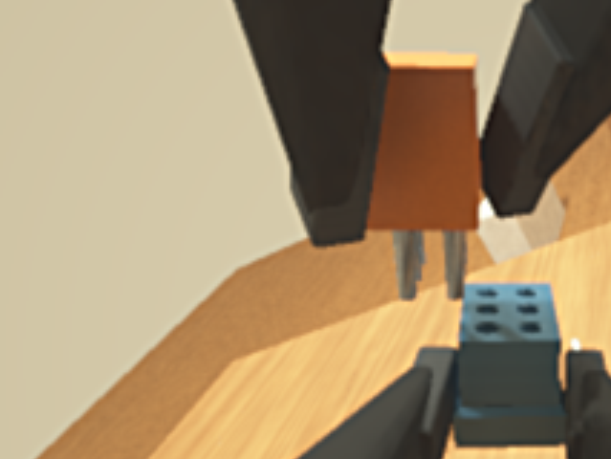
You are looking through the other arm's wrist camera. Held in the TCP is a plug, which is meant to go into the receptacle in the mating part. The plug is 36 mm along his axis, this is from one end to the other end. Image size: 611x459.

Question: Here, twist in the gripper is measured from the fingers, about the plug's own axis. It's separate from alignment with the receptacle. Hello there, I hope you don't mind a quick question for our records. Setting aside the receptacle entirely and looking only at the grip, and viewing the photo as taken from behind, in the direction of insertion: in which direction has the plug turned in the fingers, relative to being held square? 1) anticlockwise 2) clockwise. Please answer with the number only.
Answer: 2
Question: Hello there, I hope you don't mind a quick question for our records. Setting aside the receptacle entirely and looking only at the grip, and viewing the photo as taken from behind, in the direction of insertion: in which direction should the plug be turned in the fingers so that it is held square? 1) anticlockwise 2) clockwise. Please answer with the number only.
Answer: 1
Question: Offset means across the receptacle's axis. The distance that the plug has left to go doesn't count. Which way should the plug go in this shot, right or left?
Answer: It should go right.
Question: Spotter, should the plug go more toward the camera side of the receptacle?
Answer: No
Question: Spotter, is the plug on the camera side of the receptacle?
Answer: Yes
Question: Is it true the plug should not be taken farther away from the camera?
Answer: No
